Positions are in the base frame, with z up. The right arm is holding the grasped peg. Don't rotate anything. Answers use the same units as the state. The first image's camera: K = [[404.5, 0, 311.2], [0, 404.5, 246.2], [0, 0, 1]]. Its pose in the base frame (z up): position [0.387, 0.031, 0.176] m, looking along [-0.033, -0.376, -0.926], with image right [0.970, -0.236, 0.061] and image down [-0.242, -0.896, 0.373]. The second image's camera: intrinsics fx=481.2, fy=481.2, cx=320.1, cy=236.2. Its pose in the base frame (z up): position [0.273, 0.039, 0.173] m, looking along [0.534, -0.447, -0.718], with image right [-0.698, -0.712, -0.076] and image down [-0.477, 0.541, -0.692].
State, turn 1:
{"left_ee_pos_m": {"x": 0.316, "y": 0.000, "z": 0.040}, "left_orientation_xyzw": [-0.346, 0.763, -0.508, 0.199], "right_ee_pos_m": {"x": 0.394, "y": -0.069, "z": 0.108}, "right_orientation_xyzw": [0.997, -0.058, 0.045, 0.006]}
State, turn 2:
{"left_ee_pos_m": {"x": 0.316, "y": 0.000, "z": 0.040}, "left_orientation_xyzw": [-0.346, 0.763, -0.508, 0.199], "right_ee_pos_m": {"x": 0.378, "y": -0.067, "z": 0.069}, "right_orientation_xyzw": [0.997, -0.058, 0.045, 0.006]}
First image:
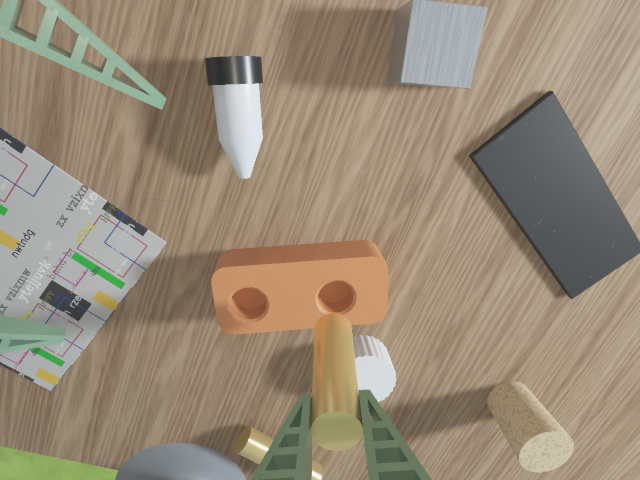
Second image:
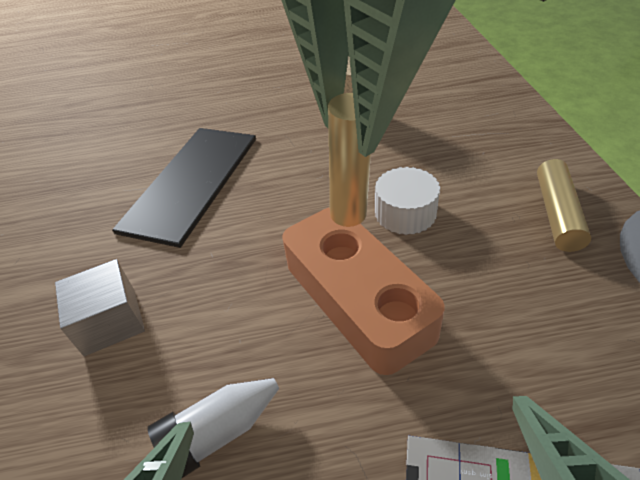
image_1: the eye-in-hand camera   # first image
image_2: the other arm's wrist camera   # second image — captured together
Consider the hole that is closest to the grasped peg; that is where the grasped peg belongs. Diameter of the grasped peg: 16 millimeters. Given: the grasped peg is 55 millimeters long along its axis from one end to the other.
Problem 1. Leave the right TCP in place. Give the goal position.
{"x": 0.378, "y": -0.067, "z": 0.069}
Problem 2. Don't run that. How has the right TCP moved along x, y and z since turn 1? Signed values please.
{"x": -0.016, "y": 0.002, "z": -0.039}
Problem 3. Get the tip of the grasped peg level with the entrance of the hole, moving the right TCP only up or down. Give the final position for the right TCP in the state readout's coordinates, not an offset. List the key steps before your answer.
Now at {"x": 0.378, "y": -0.067, "z": 0.069}
Move by {"x": 0.000, "y": 0.000, "z": -0.022}
x: 0.378 + 0.000 = 0.378
y: -0.067 + 0.000 = -0.067
z: 0.069 - 0.022 = 0.047
Answer: {"x": 0.378, "y": -0.067, "z": 0.047}
